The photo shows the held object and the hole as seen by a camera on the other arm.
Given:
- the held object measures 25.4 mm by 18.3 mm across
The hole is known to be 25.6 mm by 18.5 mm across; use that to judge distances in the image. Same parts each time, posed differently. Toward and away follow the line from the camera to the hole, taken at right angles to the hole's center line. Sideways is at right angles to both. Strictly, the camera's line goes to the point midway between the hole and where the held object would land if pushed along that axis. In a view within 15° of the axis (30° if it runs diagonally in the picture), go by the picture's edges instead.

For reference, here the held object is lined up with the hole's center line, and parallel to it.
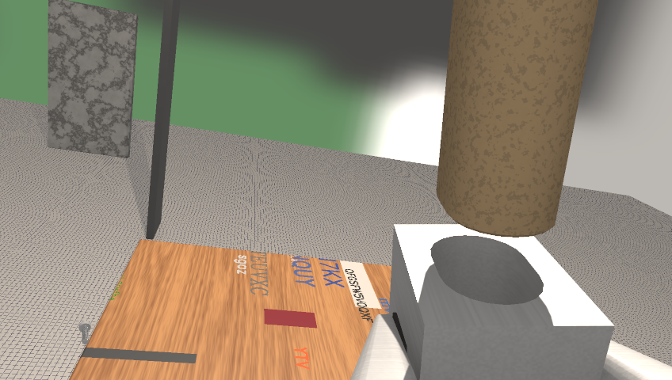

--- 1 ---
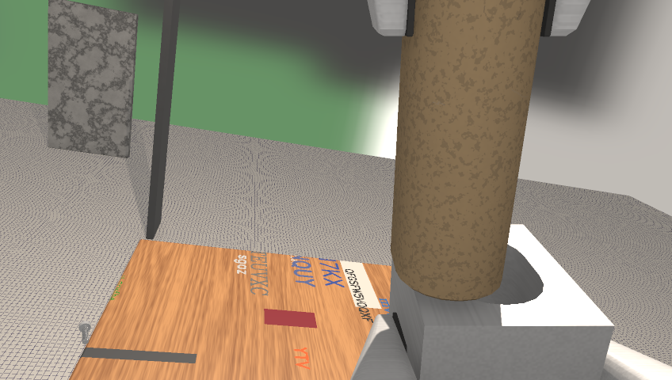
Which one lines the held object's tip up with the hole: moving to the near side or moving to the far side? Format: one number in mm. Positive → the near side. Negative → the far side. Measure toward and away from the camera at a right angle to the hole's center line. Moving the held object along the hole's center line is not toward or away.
-5
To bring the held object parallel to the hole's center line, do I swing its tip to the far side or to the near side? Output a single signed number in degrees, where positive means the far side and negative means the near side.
0
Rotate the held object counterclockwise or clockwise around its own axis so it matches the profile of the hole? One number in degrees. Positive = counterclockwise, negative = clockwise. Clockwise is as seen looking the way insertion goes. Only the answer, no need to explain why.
0
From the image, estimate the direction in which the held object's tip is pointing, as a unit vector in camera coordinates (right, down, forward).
[0.00, 0.93, 0.36]

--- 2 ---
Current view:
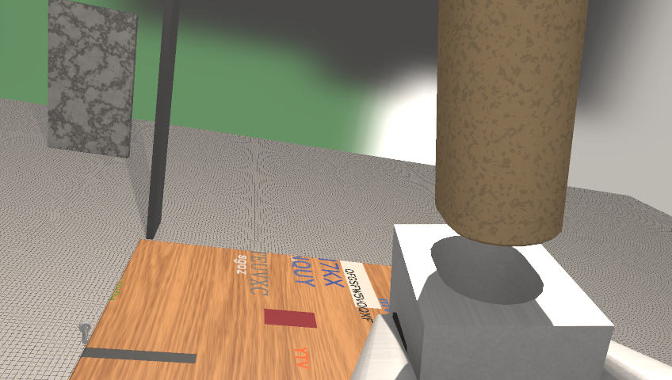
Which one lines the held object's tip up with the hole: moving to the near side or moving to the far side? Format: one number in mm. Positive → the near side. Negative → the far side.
-4
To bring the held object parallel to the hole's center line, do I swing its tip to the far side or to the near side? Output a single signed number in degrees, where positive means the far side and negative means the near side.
1
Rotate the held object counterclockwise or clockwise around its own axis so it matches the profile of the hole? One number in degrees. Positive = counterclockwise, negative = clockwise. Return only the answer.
-2
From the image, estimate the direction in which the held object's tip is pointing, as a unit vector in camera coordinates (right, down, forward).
[0.06, 0.94, 0.33]

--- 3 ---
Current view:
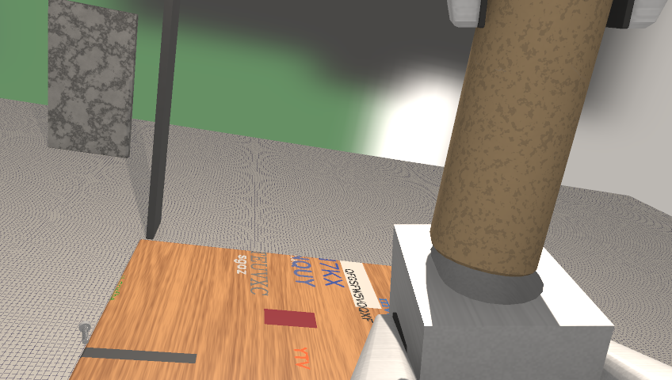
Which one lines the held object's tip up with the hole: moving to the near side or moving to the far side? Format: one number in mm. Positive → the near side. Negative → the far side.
-1
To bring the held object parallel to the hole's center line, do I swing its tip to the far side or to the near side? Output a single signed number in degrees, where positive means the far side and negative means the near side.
12
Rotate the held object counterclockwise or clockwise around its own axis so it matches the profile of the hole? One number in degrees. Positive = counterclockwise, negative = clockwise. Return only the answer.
10
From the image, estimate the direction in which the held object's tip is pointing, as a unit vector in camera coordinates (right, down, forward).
[-0.17, 0.96, 0.21]

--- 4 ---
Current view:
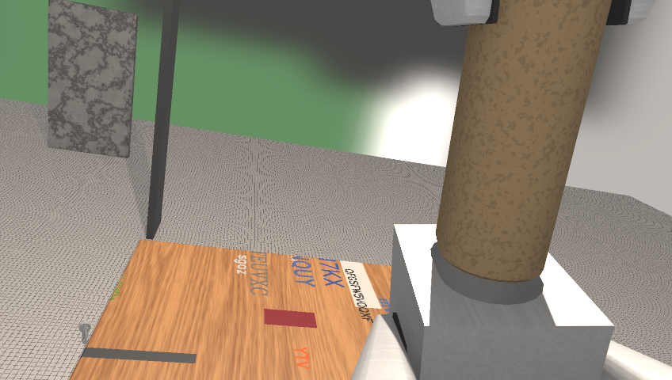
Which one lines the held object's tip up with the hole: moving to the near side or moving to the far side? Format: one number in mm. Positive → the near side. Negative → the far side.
0
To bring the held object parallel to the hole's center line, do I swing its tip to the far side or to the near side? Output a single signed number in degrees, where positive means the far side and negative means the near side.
3
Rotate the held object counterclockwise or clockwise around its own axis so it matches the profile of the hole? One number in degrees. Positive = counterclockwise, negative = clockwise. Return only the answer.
8
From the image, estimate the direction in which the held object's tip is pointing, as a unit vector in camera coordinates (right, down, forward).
[-0.07, 0.94, 0.33]

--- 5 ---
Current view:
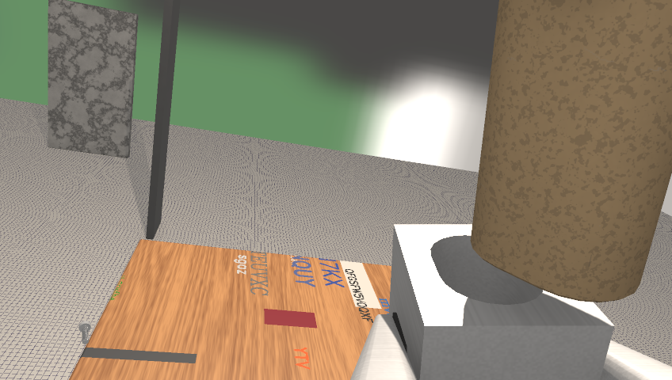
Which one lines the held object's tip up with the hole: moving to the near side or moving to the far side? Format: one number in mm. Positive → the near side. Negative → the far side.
-9
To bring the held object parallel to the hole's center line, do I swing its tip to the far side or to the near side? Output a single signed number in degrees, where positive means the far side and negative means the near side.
-1
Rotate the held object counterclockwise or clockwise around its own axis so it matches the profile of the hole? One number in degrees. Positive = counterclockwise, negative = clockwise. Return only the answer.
-37
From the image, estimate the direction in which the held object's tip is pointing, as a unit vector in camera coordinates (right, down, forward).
[0.01, 0.93, 0.38]

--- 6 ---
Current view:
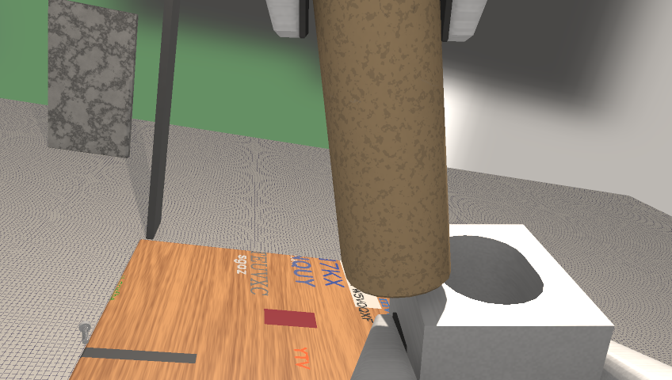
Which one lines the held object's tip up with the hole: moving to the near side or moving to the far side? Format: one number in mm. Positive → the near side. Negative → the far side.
-8
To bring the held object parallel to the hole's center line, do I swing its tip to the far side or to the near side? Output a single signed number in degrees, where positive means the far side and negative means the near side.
4
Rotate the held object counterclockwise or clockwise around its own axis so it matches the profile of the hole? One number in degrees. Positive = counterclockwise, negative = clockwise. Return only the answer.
-5
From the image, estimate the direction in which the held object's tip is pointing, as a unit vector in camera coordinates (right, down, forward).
[0.11, 0.96, 0.27]

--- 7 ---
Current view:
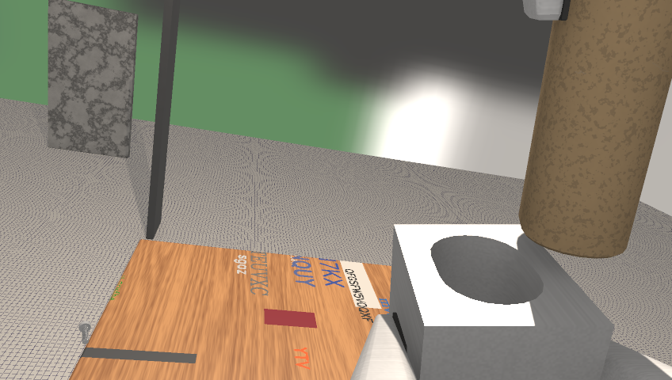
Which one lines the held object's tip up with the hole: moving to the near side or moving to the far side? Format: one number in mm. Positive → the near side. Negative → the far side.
14
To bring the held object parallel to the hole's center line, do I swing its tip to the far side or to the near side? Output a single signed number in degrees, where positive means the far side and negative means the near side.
3
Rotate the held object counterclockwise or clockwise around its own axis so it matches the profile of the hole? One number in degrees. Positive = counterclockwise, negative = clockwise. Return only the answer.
16
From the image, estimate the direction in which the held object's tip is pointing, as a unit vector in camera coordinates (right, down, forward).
[-0.03, 0.94, 0.33]
